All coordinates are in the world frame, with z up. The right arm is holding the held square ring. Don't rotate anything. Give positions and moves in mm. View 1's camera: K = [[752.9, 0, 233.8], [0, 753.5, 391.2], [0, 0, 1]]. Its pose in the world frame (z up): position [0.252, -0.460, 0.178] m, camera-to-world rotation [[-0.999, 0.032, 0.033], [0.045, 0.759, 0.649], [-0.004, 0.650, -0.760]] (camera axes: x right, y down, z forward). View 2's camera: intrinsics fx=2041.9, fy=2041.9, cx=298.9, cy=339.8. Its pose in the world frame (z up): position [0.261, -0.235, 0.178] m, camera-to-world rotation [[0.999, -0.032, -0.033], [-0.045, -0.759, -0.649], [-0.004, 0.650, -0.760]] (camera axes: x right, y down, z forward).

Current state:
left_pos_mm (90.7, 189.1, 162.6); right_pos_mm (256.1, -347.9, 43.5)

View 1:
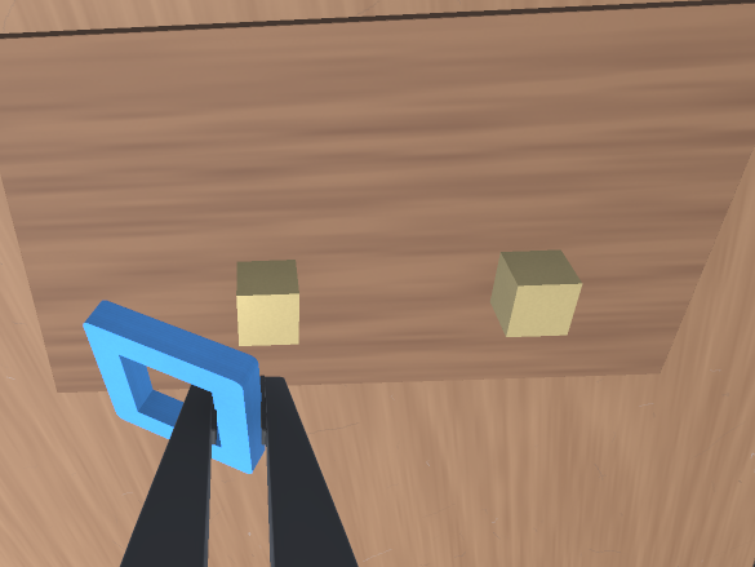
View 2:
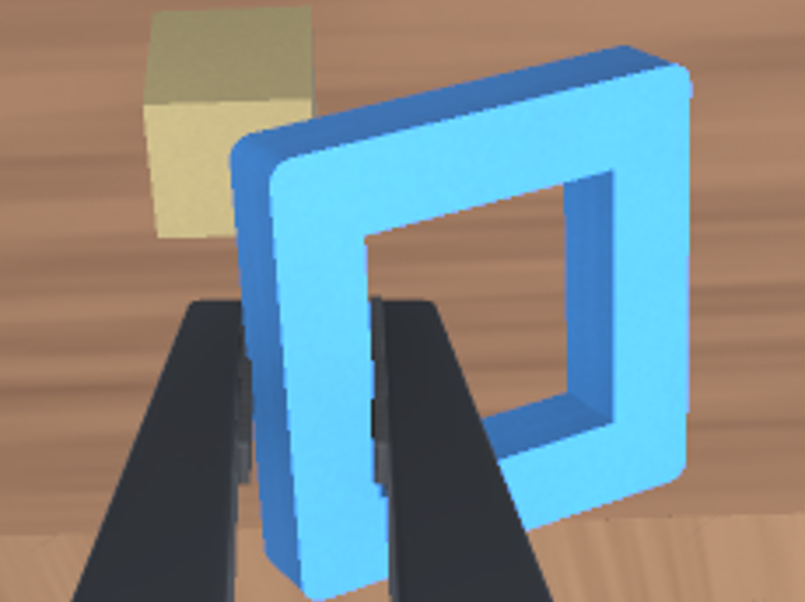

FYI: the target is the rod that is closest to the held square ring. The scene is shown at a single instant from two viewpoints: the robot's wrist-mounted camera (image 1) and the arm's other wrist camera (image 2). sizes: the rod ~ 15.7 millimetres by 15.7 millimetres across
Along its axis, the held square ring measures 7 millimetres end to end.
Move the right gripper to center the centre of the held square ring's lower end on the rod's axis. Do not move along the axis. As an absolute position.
(236.5, -348.4, 43.5)
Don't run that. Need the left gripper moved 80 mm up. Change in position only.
(0.0, 0.0, 80.0)
